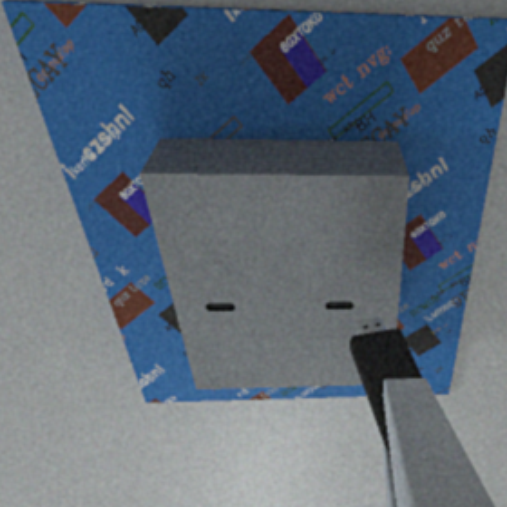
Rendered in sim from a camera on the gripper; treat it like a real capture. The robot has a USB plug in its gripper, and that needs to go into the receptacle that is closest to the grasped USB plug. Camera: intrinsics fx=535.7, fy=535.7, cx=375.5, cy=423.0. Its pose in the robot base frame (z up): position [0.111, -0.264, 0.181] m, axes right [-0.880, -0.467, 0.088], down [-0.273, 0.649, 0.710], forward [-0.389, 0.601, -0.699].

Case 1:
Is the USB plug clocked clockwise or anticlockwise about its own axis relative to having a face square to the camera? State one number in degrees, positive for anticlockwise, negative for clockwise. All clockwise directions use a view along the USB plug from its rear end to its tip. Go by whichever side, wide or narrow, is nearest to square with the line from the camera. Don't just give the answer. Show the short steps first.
Across its tip, its midline runs from [354, 323] to [381, 318]
Square to the camera, that would run from [354, 326] to [381, 315]
So it's rolled about 19° clockwise
Final answer: -19
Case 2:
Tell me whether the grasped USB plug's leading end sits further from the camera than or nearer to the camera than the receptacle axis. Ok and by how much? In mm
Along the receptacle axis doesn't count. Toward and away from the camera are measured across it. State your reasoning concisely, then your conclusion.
Tip at [368, 320], receptacle at [339, 305]
Gap along the axis ≈ 10.9 mm
Pushed straight in, it lands at [365, 300]
Its miss has a component of 3.3 px nearer to the camera
Scale that way ≈ 2.84 px/mm
Offset = 3.3 / 2.84 = 1.2 mm
Final answer: nearer, 1.2 mm
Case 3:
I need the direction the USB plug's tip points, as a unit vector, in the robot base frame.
[0.27, -0.07, -0.96]
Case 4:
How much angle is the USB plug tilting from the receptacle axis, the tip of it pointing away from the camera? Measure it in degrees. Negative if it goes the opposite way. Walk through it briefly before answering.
Tip at [368, 320]
20 mm back along its center line: [389, 373]
If it were straight, that would be at [374, 364]
The difference has a component of 11.7 px further from the camera
At about 2.9 px/mm, that's 11.7 / 2.9 = 4.0 mm
Its rear end leans asin(4.0 / 20) = 12° that way, so its tip points nearer to the camera
Final answer: -12
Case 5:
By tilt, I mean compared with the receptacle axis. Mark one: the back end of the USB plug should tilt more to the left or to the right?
left
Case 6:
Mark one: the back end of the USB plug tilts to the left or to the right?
right
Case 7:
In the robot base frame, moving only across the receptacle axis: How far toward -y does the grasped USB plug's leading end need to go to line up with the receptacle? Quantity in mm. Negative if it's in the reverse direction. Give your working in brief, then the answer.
Move to the right ≈ -7.9 mm, along [-0.85, -0.52, 0.00]
Move further from the camera ≈ 1.1 mm, along [-0.52, 0.85, 0.00]
y: -7.9 × -0.52 + 1.1 × 0.85 = 5.0 mm
Final answer: -5.0
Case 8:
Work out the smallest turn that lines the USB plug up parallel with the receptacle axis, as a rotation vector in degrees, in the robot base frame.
[4, 16, 0]
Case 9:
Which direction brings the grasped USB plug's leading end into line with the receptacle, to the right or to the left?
left
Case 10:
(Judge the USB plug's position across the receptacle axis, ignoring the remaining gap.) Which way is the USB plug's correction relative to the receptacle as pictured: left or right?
Left
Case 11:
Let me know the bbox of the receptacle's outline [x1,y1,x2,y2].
[325, 301, 353, 310]
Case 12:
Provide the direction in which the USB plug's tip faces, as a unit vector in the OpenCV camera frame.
[-0.29, -0.80, 0.52]
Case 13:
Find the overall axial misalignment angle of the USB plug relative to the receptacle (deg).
16°
